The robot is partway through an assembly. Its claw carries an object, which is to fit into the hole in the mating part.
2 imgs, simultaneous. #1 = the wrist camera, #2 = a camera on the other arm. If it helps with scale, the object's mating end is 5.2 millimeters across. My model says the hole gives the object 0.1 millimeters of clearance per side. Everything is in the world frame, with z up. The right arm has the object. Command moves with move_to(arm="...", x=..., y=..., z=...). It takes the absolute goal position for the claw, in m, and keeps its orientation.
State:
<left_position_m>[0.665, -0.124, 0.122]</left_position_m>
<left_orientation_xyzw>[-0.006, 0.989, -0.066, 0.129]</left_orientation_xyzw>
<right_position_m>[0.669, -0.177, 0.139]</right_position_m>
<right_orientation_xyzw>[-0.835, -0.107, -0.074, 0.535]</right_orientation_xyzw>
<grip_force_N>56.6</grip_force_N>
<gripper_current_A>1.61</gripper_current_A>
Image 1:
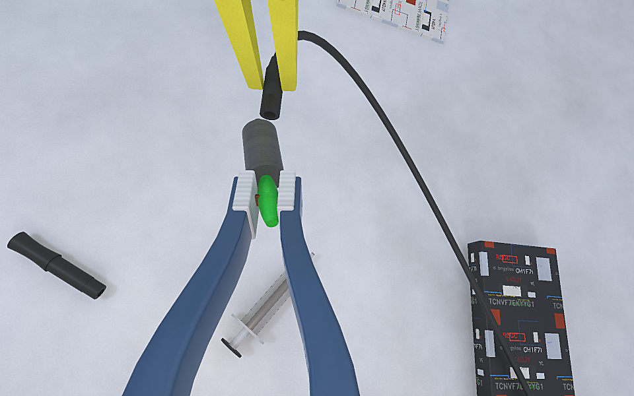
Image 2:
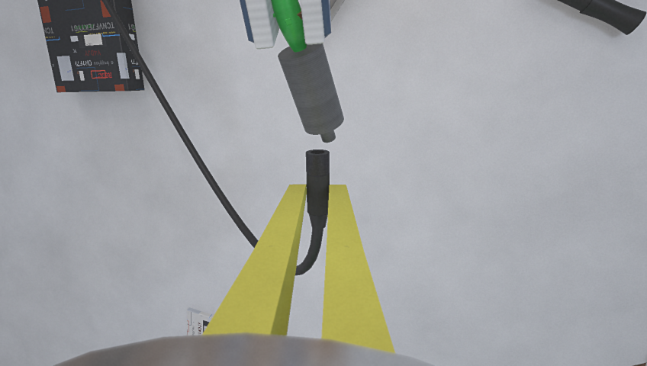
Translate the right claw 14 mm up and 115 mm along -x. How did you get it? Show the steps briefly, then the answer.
Now at [0.669, -0.177, 0.139]
Move by [-0.115, 0.000, 0.014]
x: 0.669 - 0.115 = 0.554
y: -0.177 + 0.000 = -0.177
z: 0.139 + 0.014 = 0.153
Final answer: move_to(arm="right", x=0.554, y=-0.177, z=0.153)
